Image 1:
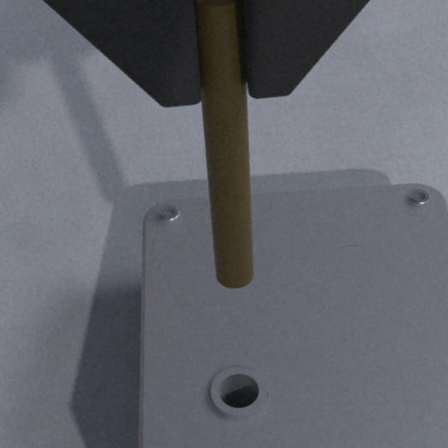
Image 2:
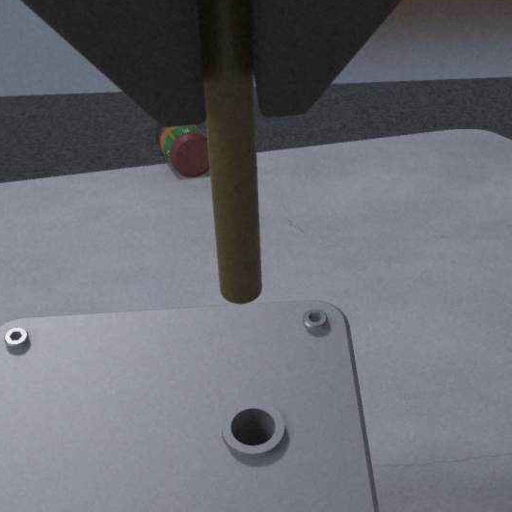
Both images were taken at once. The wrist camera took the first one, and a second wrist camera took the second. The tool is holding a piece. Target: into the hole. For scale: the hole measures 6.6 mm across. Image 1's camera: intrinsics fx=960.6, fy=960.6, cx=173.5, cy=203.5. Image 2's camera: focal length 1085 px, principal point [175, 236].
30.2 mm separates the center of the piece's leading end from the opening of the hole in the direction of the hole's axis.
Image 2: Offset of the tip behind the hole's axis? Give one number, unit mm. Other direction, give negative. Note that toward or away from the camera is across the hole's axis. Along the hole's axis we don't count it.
0.5
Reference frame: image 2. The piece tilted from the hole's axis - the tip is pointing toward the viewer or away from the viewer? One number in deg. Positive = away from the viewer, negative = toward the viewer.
0.0
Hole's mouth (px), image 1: [238, 390]
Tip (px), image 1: [234, 273]
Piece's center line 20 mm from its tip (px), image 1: [228, 171]
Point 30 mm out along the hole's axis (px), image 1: [231, 271]
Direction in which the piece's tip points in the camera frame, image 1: [0.08, 0.70, 0.71]
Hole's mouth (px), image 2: [253, 426]
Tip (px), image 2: [240, 287]
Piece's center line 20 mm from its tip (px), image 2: [233, 171]
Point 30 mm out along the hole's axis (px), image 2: [245, 291]
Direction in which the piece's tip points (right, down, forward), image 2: [0.08, 0.70, 0.71]
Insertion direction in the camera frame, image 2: [0.08, 0.70, 0.71]
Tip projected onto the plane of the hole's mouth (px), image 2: [249, 424]
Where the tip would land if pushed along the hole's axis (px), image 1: [242, 393]
